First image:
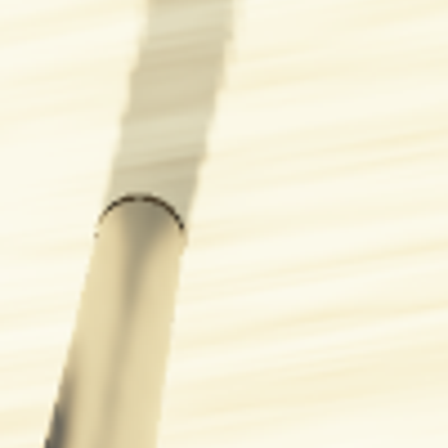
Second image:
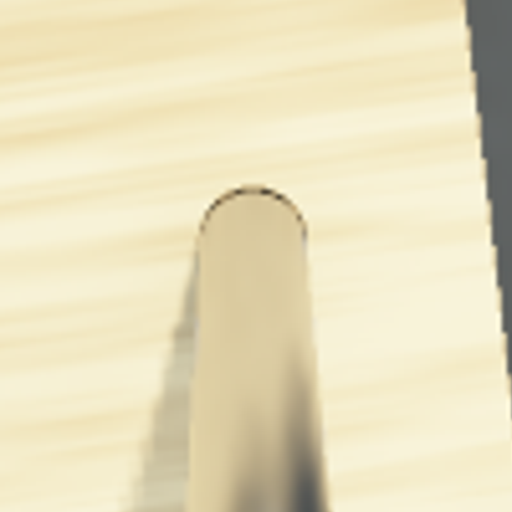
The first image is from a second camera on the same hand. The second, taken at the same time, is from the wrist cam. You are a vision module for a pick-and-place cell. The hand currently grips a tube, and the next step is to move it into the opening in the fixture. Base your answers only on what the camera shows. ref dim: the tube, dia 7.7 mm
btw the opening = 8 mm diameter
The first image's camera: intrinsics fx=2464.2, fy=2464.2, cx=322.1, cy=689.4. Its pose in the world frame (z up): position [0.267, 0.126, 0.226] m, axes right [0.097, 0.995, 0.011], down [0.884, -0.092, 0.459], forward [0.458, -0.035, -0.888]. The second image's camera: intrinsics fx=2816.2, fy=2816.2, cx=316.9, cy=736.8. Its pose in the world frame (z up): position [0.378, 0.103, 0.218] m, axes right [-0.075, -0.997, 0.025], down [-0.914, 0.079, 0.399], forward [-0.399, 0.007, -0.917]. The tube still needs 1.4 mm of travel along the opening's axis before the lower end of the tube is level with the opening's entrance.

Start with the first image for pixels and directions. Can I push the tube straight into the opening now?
Yes. It's lined up and straight, so push it straight in.
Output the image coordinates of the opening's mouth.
[140, 238]
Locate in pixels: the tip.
[139, 243]
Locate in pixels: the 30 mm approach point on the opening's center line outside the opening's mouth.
[119, 354]
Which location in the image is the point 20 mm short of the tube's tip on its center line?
[125, 317]
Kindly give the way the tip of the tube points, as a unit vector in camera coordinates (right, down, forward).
[-0.01, -0.46, 0.89]
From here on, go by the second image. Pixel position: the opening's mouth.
[253, 241]
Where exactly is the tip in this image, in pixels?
[253, 245]
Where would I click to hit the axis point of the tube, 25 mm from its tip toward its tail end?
[255, 339]
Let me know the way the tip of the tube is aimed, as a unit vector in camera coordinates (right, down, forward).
[-0.03, -0.40, 0.92]
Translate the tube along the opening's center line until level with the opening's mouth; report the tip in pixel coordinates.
[253, 240]
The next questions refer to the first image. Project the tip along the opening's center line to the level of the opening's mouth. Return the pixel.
[140, 238]
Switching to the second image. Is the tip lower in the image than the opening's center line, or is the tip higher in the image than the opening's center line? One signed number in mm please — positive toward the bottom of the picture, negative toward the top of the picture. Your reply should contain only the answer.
0.0
